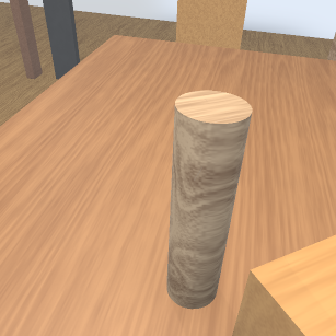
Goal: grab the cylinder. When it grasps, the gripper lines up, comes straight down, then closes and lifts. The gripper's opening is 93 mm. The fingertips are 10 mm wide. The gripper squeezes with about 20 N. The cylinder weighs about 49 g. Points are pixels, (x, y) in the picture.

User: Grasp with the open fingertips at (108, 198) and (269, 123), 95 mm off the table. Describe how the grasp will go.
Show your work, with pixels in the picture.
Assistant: Way in: clear.
The fingers overlap it by 19 mm from their tips.
Width at the pads: 30 mm
Once gripped, the pads press on it head-on.
Weight: about 49 g
Center of mass: (200, 215), 1 mm horizontally from the middle of where it's gripped
The pads can hold that.
Answer: It's held firmly, and lifts cleanly.
